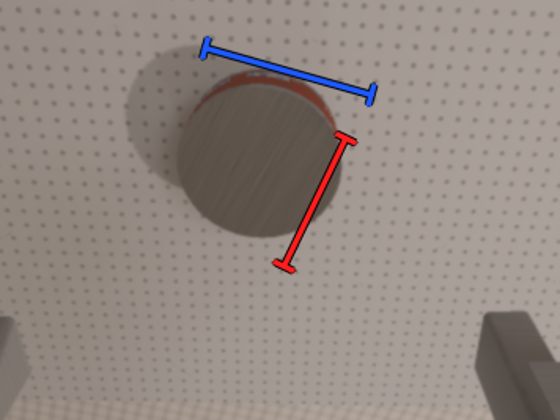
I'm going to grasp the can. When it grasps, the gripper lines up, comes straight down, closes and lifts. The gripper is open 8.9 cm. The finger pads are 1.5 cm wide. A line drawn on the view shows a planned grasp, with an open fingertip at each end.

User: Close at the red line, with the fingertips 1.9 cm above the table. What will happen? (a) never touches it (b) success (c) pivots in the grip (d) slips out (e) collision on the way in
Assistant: e
